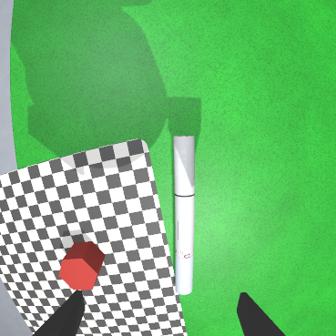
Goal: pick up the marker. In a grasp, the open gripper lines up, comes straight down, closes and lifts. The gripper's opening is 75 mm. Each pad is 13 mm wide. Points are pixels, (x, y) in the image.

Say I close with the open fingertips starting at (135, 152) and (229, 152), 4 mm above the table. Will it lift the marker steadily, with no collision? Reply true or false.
true
